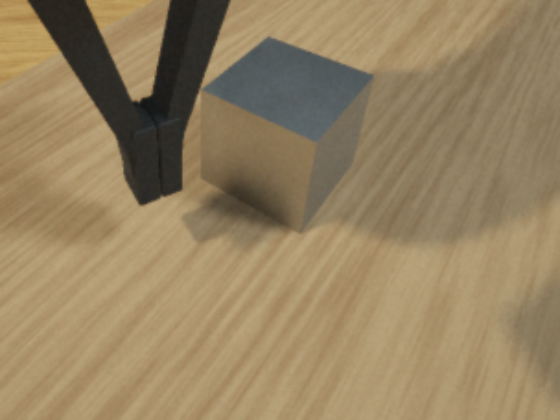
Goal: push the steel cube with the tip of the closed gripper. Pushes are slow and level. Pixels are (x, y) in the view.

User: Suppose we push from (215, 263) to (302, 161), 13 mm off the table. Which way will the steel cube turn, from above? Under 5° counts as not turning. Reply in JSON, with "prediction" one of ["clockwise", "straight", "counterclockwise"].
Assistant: {"prediction": "counterclockwise"}
